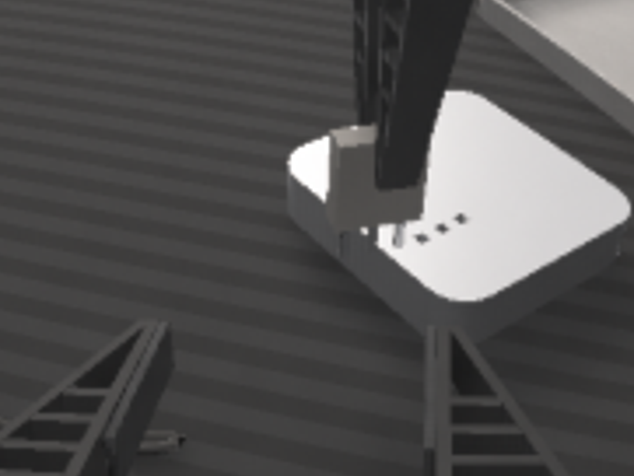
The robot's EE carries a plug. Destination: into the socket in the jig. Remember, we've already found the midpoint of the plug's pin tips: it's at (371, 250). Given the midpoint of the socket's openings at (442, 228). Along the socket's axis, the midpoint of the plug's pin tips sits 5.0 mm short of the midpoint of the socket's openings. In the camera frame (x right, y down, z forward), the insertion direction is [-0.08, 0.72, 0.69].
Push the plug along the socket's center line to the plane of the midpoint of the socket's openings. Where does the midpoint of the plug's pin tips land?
(369, 263)

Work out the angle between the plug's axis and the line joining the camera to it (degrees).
53

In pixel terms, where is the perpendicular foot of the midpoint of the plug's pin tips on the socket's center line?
(444, 215)

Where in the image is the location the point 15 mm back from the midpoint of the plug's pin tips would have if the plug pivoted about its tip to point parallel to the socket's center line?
(375, 208)

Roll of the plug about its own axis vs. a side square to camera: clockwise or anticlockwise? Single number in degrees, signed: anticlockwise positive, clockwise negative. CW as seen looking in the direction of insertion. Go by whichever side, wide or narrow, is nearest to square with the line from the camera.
22

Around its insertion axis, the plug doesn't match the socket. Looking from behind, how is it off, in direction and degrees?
Clockwise by 21°

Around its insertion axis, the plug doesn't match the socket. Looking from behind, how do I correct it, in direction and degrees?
Counter-clockwise by 21°

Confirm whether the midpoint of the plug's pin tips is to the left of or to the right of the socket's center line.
left

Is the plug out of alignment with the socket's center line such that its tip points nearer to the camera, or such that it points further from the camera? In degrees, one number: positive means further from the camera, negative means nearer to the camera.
-3

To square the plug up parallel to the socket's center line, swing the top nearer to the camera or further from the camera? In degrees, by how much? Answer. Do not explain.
3 degrees nearer

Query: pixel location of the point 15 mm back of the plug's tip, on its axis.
(374, 206)

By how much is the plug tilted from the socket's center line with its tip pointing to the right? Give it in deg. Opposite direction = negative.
1

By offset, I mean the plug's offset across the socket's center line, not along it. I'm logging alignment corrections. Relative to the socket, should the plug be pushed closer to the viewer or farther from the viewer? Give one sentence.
It should be pushed farther from the viewer.
